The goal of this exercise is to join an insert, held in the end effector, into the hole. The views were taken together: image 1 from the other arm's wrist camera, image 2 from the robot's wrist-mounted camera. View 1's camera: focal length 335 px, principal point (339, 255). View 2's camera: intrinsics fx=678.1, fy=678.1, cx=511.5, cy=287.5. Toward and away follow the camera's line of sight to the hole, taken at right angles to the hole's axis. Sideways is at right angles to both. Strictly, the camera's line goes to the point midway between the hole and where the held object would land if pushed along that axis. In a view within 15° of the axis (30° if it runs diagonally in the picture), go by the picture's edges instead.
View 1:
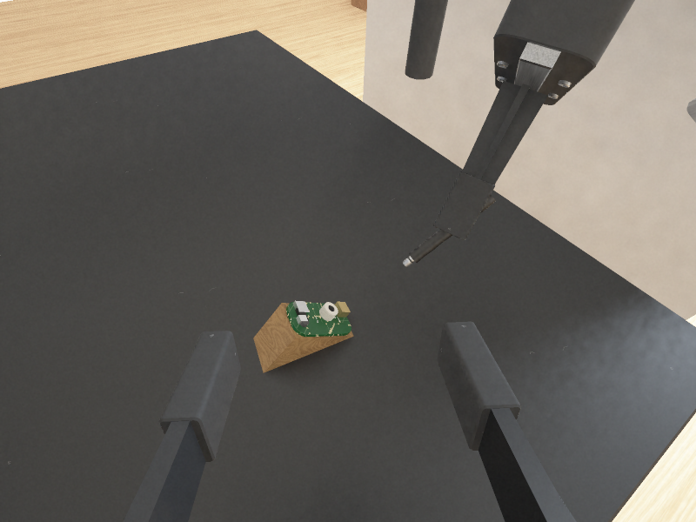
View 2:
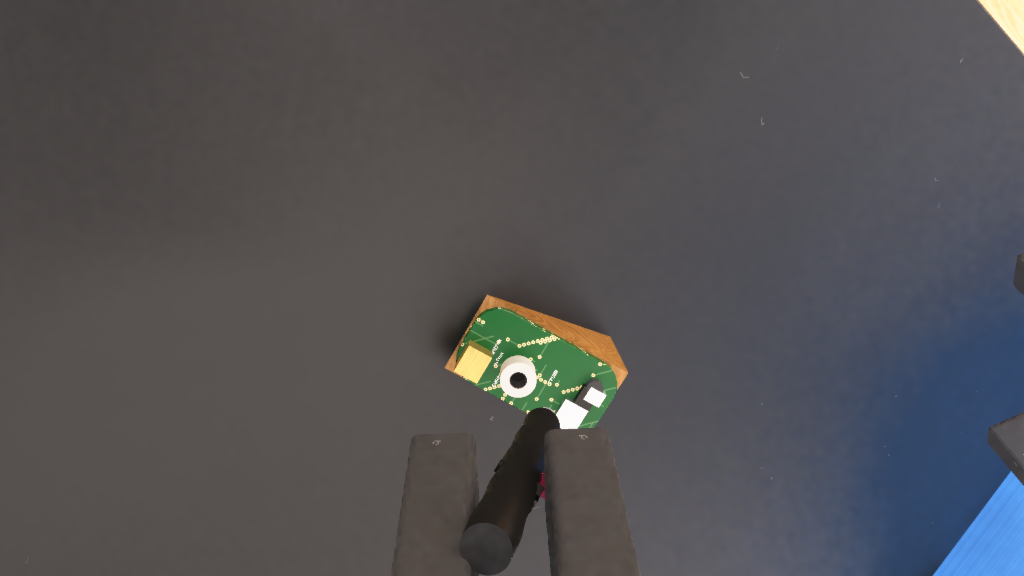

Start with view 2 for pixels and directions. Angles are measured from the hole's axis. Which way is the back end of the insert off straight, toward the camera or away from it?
Toward the camera, by 9°.
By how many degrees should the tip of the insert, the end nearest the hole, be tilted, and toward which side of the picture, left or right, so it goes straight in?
10° to the left
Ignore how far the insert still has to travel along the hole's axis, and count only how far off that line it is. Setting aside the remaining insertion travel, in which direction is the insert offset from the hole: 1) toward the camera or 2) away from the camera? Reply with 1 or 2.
1
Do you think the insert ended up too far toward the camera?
Yes
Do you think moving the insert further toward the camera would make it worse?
Yes
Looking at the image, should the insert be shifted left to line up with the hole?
Yes
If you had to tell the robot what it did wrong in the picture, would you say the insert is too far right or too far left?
I'd say it's too far right.
